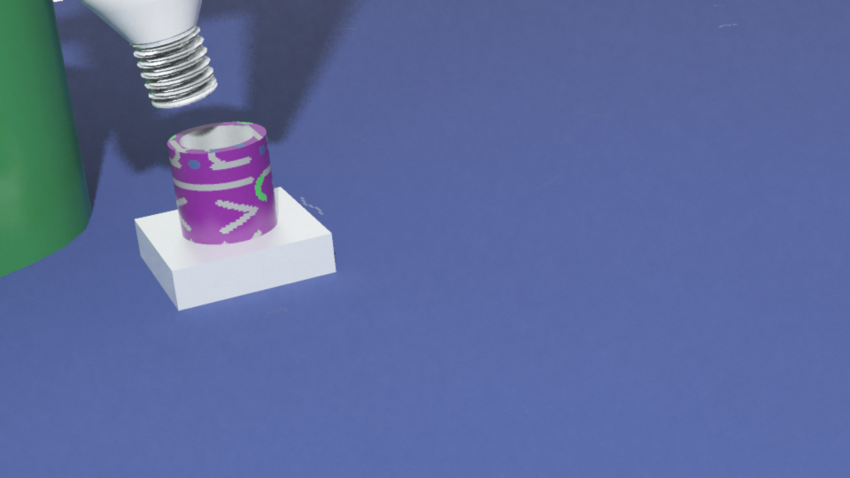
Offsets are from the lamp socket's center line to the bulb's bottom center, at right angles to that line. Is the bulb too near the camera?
Yes

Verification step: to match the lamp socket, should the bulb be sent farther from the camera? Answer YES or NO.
YES

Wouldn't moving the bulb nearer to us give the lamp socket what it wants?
No

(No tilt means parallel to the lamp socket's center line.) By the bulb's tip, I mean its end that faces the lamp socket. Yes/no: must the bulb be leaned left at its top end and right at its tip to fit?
no

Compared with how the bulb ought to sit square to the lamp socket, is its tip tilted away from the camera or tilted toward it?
Away from the camera

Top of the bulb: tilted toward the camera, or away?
Toward

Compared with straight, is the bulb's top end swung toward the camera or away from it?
The top end is swung toward the camera.

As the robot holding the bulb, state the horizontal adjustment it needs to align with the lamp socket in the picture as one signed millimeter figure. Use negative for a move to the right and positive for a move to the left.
-4 mm

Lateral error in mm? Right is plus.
-4 mm

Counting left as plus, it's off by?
4 mm
